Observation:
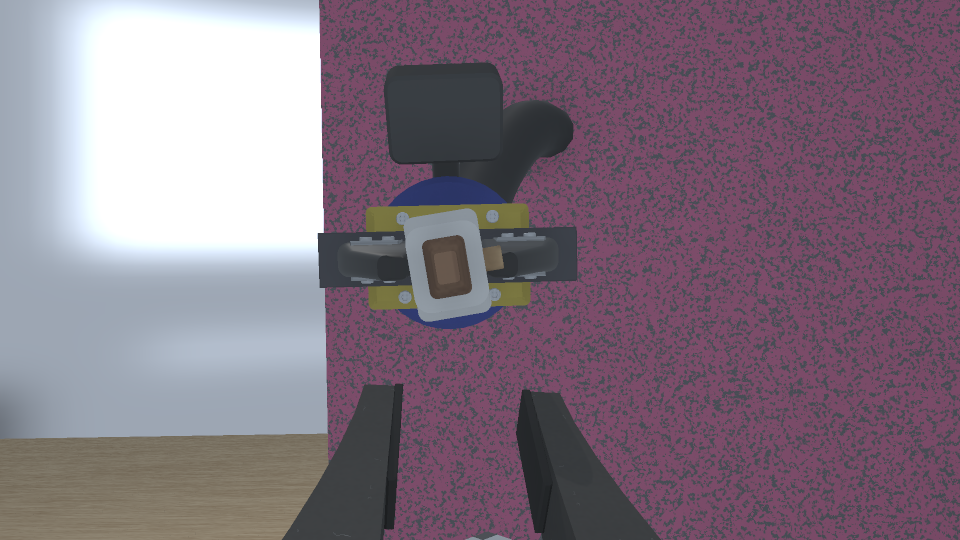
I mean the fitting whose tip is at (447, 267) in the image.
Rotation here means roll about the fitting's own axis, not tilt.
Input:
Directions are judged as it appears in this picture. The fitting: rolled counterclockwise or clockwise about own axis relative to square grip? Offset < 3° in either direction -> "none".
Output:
Counterclockwise
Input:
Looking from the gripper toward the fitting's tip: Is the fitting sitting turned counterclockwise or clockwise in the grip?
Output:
Clockwise
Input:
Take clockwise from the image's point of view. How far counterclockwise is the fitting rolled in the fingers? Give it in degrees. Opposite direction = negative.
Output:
8
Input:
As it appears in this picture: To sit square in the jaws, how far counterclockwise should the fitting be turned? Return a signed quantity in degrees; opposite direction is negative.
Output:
-8
